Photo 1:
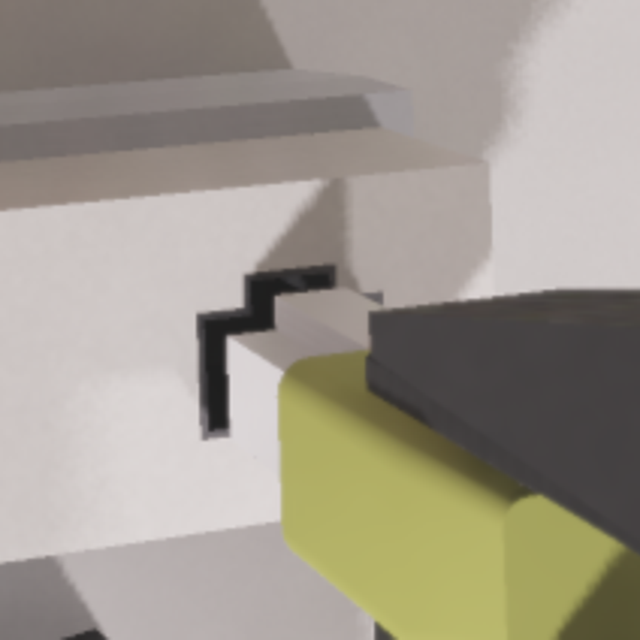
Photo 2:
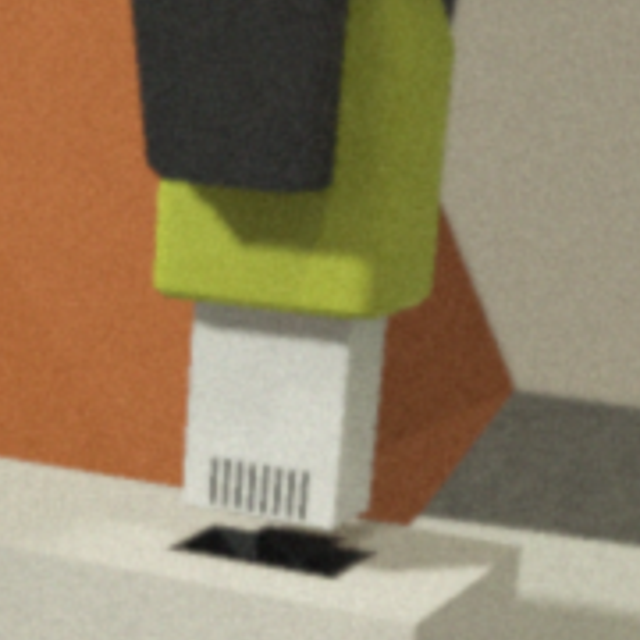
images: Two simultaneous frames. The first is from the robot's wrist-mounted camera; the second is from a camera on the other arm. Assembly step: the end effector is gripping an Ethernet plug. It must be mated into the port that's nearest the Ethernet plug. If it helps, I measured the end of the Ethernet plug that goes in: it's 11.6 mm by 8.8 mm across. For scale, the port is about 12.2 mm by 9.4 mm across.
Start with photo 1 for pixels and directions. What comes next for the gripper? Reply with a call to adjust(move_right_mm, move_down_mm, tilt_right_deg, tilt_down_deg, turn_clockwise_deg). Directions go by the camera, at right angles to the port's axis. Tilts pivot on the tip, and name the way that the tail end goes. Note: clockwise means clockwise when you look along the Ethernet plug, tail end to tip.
adjust(0.0, 0.0, 0, 0, 0)
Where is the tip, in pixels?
x=312, y=376
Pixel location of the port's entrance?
x=293, y=364
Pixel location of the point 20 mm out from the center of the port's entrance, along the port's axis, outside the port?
x=427, y=448
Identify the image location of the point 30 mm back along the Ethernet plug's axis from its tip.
x=538, y=518
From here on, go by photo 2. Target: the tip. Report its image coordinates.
x=275, y=508
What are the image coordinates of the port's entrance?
x=271, y=551
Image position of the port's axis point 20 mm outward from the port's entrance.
x=293, y=270
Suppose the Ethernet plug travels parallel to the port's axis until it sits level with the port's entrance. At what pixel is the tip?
x=271, y=551
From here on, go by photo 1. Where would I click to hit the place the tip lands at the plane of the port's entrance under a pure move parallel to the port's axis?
x=293, y=364
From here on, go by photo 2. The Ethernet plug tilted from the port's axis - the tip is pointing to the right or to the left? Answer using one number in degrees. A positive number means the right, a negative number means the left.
0.1
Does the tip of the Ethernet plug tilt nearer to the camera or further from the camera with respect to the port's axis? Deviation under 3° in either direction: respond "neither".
neither
